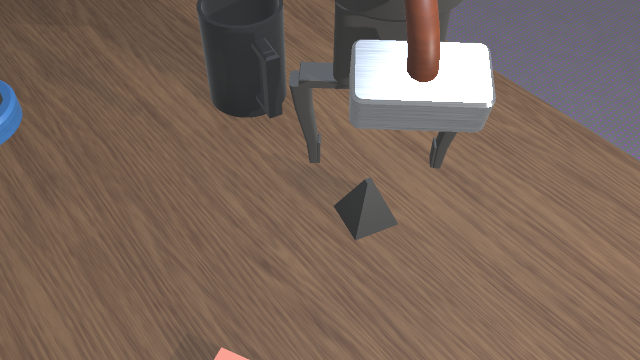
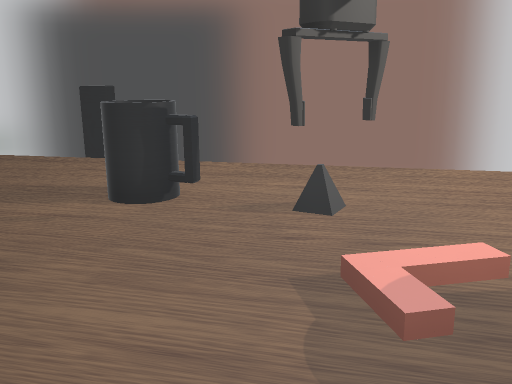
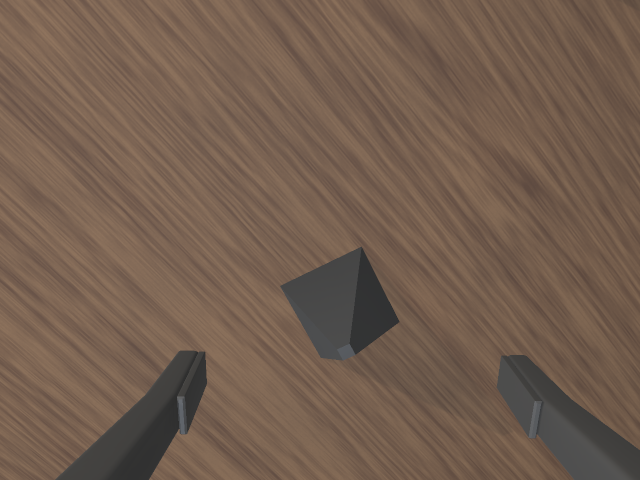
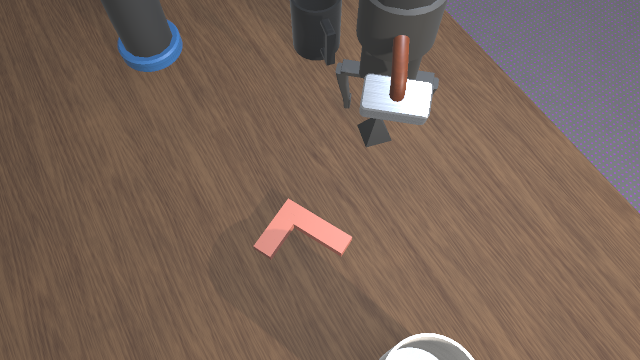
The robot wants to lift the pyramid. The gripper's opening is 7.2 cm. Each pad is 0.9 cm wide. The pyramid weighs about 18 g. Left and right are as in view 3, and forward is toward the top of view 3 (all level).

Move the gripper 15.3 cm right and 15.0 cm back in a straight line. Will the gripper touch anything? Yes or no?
Yes
